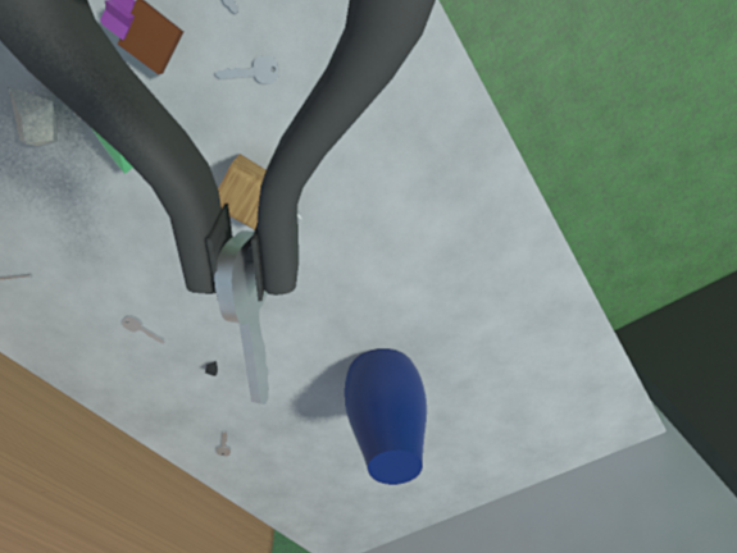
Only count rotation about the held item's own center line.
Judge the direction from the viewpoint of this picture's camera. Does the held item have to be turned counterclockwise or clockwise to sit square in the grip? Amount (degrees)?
Counterclockwise, 15°
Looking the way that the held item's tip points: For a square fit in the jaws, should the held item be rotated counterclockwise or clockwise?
Counterclockwise
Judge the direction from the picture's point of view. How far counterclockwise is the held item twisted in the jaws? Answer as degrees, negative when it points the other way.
-15
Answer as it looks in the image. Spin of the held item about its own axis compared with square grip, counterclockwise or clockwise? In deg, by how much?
Clockwise, 15°
